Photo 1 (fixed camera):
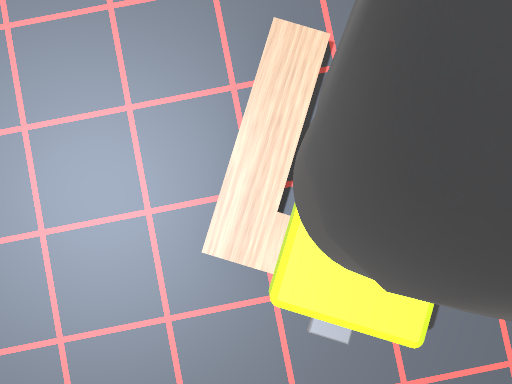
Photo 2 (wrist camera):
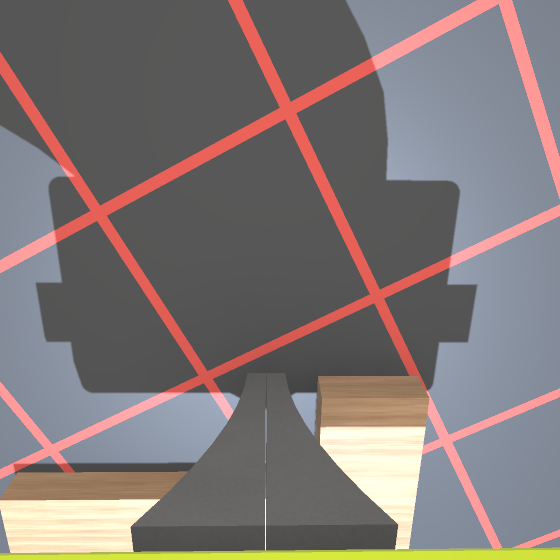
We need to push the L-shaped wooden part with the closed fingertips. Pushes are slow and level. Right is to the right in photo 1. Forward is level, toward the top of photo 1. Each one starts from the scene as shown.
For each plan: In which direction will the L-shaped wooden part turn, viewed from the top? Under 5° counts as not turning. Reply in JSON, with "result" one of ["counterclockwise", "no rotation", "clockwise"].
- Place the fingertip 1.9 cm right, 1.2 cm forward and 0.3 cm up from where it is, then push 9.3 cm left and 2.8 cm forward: {"result": "counterclockwise"}
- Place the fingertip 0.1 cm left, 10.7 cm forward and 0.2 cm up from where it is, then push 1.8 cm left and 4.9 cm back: {"result": "no rotation"}
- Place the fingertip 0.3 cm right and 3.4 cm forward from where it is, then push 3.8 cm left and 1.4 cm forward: {"result": "counterclockwise"}
